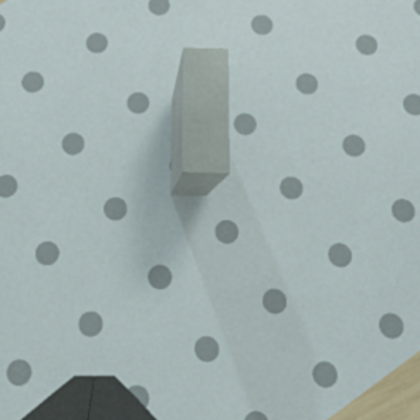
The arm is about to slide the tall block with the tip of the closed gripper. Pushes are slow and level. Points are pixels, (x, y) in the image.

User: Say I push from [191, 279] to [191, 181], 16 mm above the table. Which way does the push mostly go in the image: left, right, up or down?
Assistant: up

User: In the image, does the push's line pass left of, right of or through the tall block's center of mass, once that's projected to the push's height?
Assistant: Through it

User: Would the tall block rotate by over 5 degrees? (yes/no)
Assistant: no
